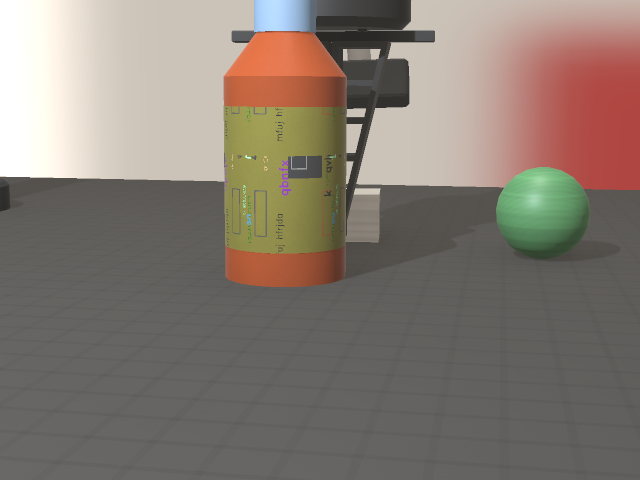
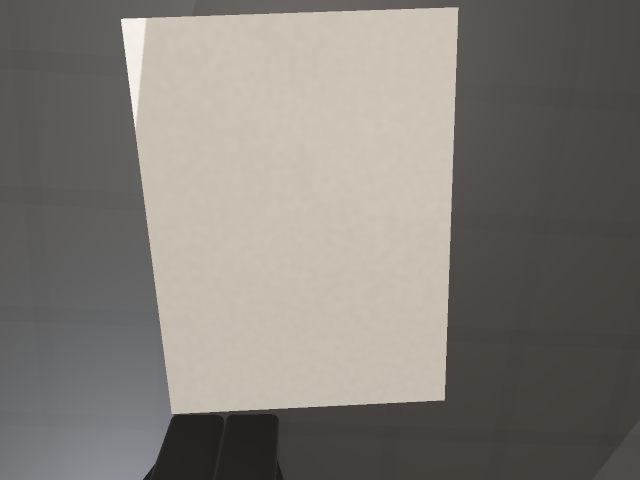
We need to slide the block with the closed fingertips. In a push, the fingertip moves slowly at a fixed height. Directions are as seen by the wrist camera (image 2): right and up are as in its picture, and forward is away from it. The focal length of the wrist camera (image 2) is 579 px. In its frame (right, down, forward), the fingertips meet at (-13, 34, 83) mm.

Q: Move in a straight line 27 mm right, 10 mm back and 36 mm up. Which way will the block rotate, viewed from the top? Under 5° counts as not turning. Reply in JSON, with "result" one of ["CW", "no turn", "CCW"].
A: {"result": "CCW"}

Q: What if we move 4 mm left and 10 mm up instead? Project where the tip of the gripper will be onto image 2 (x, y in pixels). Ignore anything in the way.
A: (203, 403)

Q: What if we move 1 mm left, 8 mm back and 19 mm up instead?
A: (208, 348)
